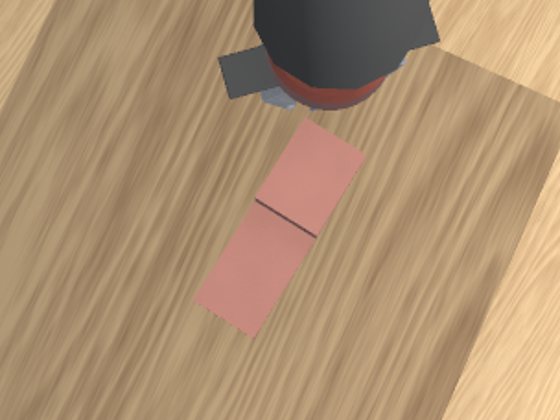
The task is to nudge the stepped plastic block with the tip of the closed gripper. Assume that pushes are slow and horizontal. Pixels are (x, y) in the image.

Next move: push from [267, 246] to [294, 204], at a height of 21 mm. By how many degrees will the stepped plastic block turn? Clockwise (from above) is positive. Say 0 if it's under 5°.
0

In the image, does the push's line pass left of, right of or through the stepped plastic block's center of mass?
Through it

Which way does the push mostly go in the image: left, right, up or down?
up
